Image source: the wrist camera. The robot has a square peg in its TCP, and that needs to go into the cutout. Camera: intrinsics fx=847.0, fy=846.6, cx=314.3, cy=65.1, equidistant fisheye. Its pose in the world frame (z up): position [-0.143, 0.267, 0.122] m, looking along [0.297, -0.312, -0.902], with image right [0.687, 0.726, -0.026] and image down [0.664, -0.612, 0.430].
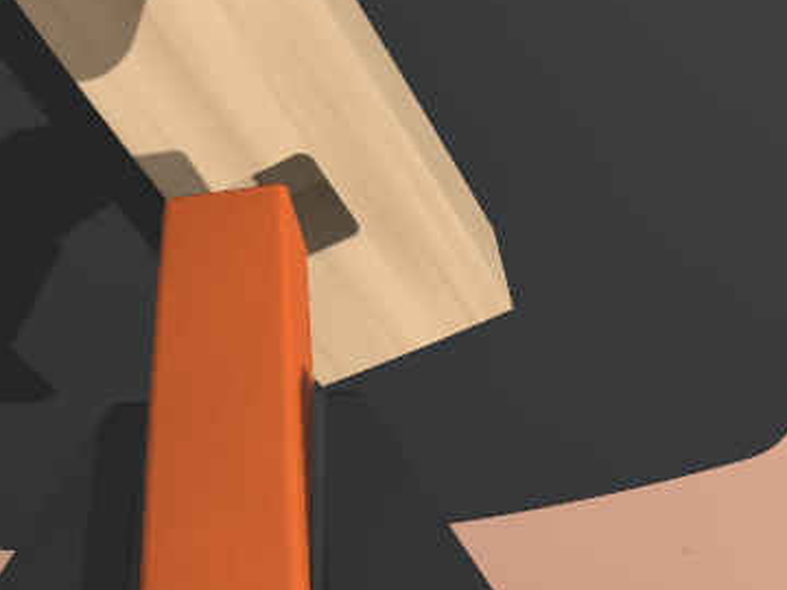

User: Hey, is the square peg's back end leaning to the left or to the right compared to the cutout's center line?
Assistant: Right

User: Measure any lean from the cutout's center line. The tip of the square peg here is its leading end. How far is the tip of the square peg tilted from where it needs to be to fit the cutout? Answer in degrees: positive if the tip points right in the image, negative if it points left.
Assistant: -6.4°

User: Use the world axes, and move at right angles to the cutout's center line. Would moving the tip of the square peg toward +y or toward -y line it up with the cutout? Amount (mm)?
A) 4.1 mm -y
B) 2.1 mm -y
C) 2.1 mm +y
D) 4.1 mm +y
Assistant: B

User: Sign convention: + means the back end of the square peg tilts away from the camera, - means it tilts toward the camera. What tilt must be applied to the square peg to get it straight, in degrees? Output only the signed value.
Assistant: -16.6

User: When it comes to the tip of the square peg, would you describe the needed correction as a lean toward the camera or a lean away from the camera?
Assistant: Away

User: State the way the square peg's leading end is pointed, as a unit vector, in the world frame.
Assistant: [-0.26, 0.15, -0.95]

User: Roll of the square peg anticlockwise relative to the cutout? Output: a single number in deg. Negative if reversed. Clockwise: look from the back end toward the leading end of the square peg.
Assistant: -20.5

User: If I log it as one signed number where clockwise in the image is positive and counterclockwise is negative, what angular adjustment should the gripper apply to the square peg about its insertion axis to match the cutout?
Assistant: -20.5°

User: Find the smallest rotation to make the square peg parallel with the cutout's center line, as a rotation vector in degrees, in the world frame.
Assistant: [-9, -15, 0]

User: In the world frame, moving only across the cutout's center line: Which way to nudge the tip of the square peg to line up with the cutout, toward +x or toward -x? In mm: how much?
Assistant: 9.8 mm +x

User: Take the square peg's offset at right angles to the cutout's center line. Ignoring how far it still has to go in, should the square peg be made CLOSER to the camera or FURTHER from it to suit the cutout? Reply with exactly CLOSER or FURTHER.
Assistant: FURTHER

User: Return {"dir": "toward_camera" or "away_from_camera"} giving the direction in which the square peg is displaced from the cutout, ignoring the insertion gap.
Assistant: {"dir": "toward_camera"}

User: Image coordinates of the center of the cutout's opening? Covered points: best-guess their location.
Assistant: [286, 215]

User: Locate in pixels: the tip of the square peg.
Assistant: [237, 223]

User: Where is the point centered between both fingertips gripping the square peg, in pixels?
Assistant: [244, 411]

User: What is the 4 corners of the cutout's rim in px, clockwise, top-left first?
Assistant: [208, 197], [305, 150], [362, 232], [268, 274]

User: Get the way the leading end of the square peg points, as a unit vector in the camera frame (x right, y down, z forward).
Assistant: [-0.05, -0.68, 0.73]

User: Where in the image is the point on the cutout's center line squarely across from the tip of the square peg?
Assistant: [280, 275]

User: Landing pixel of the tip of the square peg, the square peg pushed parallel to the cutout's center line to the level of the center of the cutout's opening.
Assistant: [247, 165]
